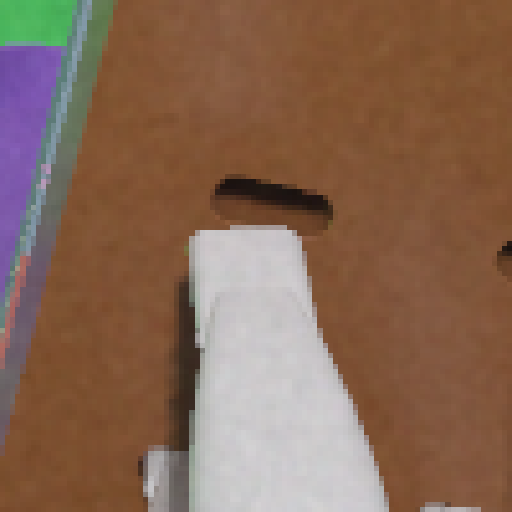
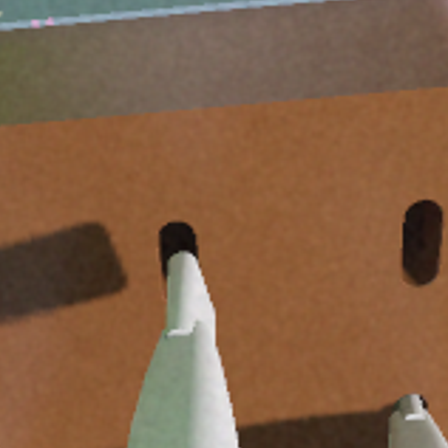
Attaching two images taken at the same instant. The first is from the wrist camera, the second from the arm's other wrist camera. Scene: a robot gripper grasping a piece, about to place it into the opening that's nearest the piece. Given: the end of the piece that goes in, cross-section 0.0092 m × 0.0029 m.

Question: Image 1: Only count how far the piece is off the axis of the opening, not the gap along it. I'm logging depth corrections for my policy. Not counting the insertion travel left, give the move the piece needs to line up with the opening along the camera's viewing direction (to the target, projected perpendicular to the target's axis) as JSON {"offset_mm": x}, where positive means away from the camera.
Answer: {"offset_mm": 2.5}

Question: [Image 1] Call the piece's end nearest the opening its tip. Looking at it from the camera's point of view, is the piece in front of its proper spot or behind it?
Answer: front

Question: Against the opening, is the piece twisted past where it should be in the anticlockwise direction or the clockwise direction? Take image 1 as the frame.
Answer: anticlockwise

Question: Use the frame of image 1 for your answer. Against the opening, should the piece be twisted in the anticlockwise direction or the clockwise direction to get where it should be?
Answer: clockwise

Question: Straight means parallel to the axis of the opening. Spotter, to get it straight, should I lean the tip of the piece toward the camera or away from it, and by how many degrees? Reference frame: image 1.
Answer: Away from the camera, 4°
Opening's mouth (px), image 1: (272, 208)
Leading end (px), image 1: (244, 244)
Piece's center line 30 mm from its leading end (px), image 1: (278, 471)
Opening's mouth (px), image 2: (178, 265)
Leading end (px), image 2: (192, 288)
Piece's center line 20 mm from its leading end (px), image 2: (189, 409)
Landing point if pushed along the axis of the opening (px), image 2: (188, 237)
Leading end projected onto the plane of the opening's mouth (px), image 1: (238, 185)

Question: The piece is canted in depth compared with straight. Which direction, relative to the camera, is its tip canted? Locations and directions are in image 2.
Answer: Toward the camera

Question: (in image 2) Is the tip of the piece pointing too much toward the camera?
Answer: Yes
